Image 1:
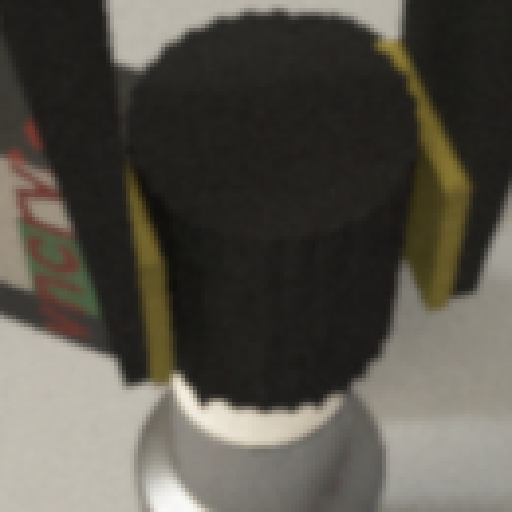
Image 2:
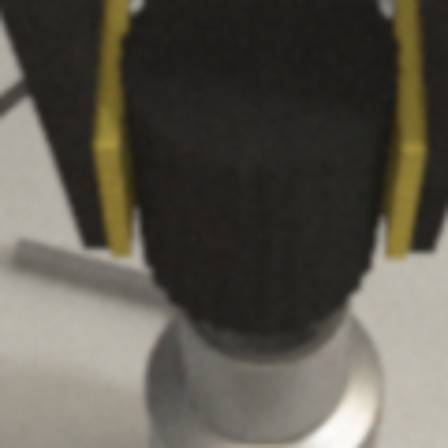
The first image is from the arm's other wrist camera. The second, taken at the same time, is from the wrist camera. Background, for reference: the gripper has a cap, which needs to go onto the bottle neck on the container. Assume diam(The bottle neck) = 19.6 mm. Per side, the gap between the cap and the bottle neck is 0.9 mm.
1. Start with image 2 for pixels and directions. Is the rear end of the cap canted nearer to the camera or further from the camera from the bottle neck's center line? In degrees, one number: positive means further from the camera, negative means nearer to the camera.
+0.1
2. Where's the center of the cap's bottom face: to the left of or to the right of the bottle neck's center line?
left
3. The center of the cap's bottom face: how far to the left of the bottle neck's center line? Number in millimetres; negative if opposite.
+1
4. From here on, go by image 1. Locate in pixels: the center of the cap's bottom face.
[269, 306]
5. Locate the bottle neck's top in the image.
[260, 368]
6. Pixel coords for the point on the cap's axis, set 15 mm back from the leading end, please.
[271, 214]
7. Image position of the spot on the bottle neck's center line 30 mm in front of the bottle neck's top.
[261, 192]
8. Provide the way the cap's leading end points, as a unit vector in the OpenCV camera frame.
[0.00, 0.46, 0.89]
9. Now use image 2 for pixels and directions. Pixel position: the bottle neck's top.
[265, 292]
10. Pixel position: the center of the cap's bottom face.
[258, 234]
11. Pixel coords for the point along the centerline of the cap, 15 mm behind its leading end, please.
[259, 145]
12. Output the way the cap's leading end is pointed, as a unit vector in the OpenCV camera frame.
[0.01, 0.48, 0.88]
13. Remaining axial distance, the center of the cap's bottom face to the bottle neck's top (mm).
11 mm
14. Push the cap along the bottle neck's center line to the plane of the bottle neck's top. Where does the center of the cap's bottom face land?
[258, 292]
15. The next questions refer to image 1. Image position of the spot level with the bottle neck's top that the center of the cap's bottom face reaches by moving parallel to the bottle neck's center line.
[268, 366]
